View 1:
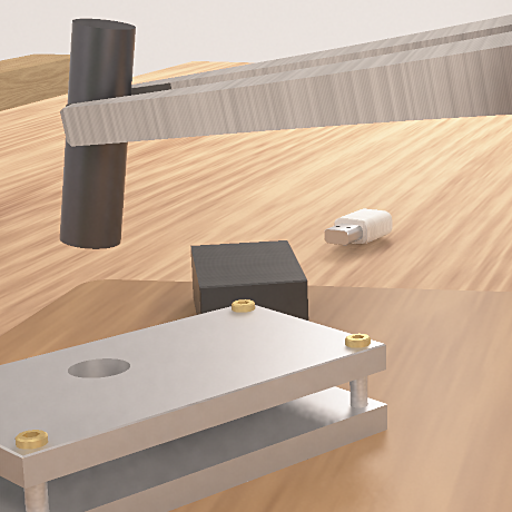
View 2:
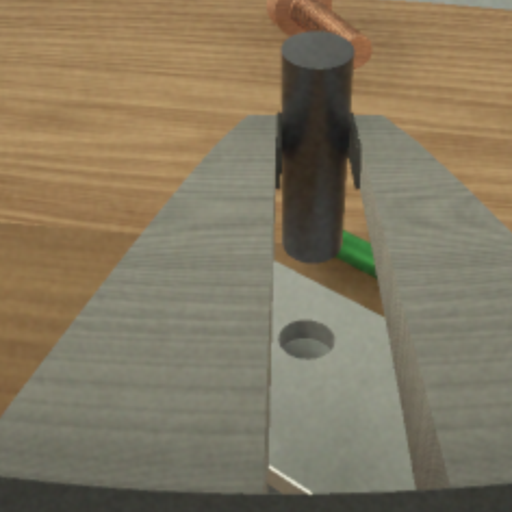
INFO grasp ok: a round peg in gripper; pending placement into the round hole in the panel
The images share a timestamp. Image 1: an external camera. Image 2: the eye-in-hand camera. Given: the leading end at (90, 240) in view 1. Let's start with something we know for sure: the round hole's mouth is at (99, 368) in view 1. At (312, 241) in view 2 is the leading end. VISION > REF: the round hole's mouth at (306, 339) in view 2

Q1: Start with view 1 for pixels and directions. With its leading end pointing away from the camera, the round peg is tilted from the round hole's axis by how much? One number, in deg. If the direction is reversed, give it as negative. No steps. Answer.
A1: 4
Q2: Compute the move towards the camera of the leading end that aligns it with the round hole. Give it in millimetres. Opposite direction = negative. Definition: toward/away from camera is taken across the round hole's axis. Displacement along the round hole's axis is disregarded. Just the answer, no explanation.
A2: 0.0
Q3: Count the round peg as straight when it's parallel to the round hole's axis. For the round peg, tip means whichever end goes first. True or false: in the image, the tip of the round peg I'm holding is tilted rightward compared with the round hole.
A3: False
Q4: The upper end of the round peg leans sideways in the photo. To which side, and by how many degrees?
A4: Right, 7°
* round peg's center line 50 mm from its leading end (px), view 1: (102, 46)
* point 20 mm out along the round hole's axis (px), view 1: (94, 294)
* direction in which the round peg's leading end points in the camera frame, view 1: [-0.15, 0.95, 0.26]
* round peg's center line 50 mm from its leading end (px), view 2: (317, 72)
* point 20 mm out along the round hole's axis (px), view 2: (309, 285)
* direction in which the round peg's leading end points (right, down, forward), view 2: [0.00, 0.82, 0.57]
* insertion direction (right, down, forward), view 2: [-0.02, 0.89, 0.46]
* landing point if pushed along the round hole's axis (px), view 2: (306, 339)
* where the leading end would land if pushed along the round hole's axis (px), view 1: (99, 368)
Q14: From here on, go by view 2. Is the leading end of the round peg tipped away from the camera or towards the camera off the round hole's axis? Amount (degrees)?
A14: away, 8 deg
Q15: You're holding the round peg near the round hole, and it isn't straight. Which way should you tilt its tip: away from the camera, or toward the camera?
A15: toward
